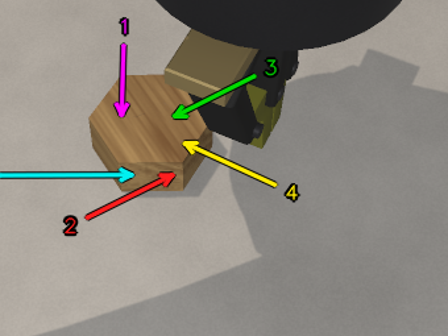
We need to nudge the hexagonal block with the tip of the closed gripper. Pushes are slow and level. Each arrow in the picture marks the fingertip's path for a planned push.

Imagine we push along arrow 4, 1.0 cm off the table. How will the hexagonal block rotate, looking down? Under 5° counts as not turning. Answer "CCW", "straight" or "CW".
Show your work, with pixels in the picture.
The push goes from (275, 184) to (185, 143).
In the picture, it goes mostly left.
The center of mass is at (151, 132).
The push's line passes through the center of mass.
Pushing left, through the center of mass, slides it with almost no turn.
Answer: straight
